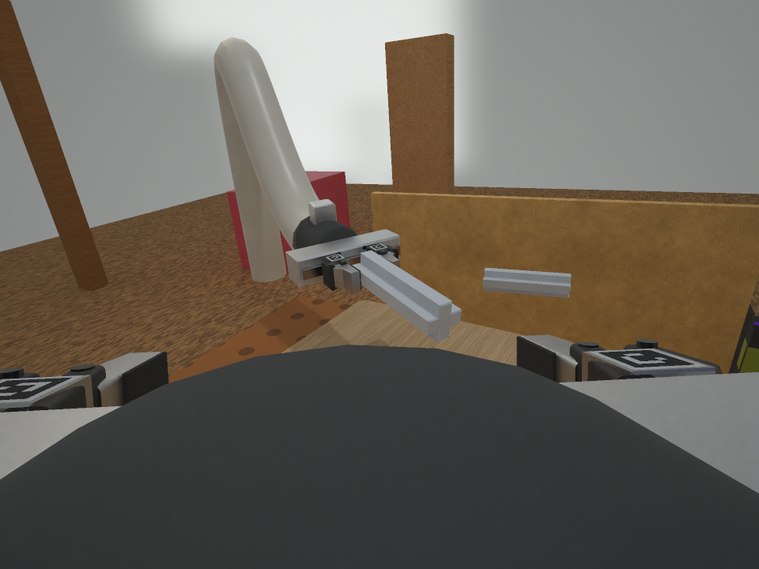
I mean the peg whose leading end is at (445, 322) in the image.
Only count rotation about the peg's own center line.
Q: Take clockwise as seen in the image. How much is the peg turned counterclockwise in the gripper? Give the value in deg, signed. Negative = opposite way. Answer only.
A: -1
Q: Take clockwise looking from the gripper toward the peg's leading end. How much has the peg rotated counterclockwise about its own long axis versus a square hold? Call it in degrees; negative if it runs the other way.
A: +1
